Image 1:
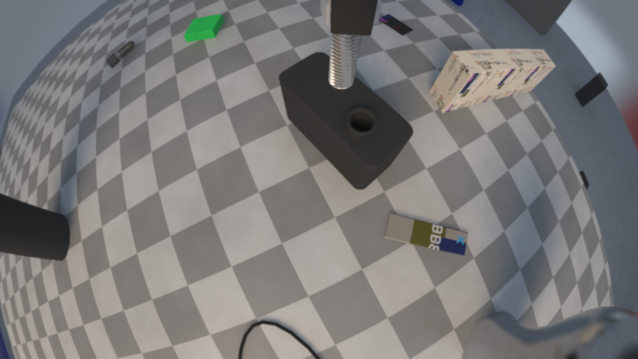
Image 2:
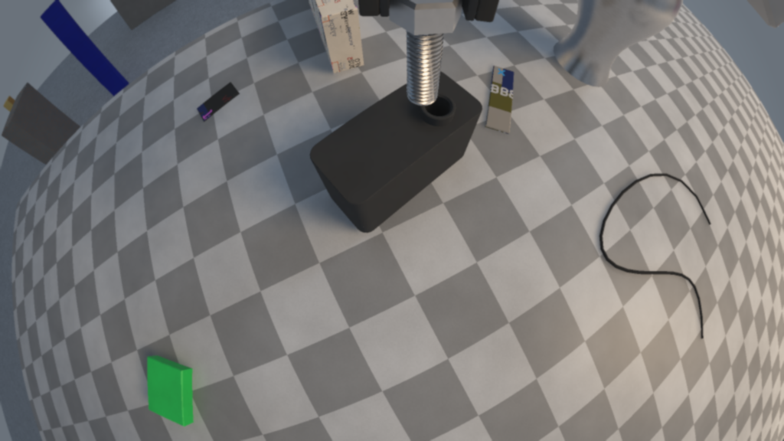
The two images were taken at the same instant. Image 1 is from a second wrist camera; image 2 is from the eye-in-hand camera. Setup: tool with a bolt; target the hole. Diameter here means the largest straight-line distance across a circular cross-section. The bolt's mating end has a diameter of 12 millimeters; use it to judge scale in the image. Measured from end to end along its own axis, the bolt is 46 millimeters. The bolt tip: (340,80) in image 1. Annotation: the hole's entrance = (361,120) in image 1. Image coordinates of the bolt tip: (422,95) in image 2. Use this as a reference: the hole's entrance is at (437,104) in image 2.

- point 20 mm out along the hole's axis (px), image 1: (368,97)
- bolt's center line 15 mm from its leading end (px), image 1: (343,57)
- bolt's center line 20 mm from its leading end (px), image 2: (424,56)
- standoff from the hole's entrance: 20.4 mm
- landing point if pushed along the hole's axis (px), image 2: (418,125)
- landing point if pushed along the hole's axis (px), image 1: (338,104)

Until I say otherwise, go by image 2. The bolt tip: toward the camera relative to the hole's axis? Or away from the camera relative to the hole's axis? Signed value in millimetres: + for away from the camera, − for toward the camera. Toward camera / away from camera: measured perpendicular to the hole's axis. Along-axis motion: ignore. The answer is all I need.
-13.7

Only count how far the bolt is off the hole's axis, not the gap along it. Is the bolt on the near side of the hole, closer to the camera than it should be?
Yes
